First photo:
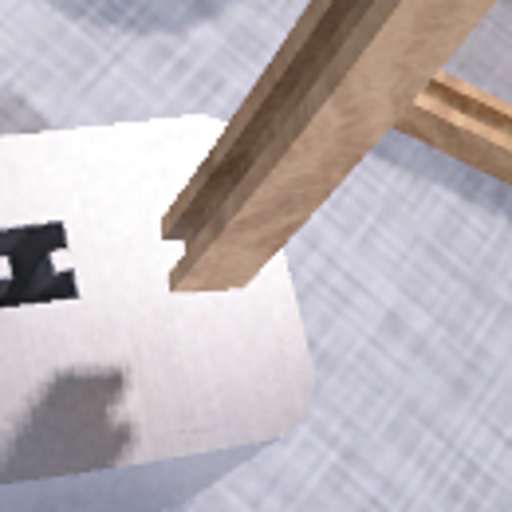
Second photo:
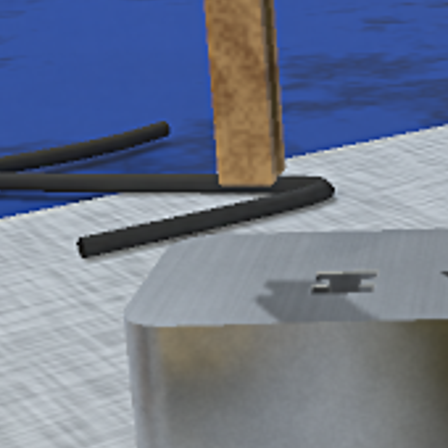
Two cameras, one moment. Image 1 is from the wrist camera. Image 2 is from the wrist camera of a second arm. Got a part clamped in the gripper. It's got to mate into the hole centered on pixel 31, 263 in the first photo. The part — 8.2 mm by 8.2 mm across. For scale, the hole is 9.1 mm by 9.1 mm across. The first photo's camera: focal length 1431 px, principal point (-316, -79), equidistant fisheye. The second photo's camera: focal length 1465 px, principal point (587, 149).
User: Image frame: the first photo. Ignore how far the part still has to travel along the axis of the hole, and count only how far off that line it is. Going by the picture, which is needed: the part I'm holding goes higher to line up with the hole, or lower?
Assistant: higher
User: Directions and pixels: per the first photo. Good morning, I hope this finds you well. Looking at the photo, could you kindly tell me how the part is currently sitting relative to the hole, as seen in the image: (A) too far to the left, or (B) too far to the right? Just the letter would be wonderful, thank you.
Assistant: B
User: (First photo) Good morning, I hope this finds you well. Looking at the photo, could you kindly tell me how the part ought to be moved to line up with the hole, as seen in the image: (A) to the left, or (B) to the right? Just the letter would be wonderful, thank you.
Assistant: A
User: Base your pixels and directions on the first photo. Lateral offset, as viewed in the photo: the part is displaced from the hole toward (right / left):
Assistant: Right
